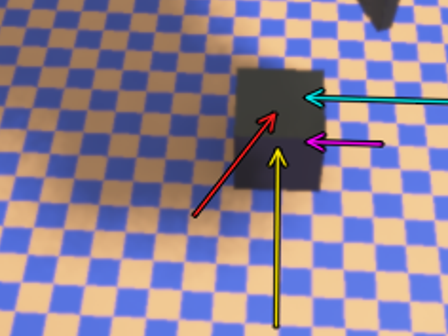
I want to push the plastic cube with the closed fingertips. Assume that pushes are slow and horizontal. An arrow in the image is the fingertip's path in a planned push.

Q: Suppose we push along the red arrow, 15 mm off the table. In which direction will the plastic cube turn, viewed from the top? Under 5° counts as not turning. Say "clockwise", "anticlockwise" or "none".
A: clockwise
